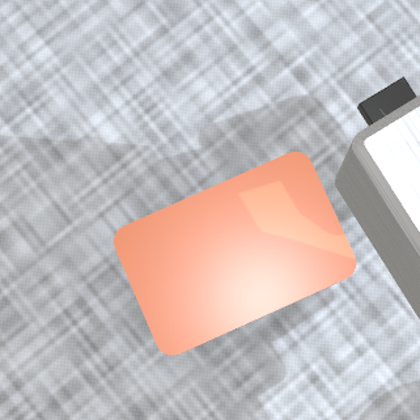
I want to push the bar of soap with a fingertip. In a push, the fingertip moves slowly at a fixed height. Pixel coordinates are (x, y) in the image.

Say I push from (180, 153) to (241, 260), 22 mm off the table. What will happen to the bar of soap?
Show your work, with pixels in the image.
In the image, it goes mostly down.
The center of mass is at (236, 254).
The push's line passes through the center of mass.
Pushing down, through the center of mass, slides it with almost no turn.
Answer: It slides along with almost no turn.
